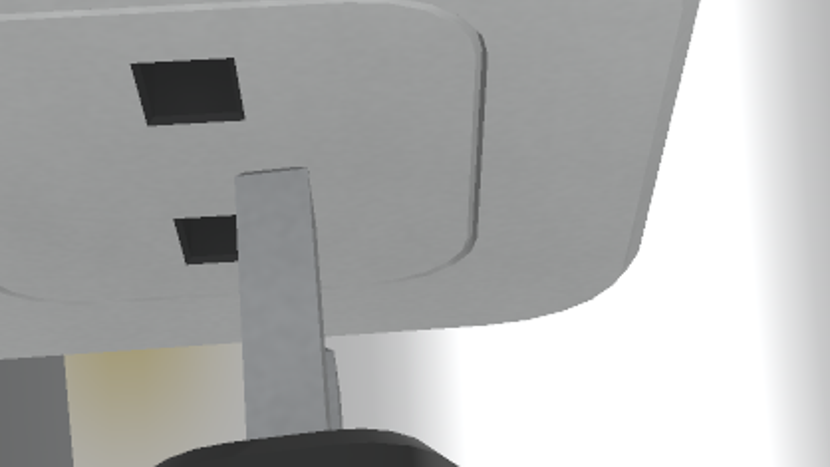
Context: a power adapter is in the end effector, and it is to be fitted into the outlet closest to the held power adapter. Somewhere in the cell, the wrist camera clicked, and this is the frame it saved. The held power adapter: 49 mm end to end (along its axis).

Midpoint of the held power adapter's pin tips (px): (291, 288)
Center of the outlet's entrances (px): (207, 171)
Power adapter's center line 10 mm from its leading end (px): (301, 443)
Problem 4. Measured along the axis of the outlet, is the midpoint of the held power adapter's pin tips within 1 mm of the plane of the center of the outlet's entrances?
No
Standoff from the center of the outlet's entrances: 8.1 mm
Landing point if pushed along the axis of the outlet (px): (288, 166)
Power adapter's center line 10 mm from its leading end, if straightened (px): (296, 451)
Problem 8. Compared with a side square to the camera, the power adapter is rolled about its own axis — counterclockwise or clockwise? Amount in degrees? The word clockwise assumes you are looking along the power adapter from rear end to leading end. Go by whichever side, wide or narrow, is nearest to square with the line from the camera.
3° counterclockwise
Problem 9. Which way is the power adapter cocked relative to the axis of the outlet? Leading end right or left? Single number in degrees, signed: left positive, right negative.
+2
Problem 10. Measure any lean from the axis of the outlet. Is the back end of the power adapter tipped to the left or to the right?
right
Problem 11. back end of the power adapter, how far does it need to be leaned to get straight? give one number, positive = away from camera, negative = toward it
+7°
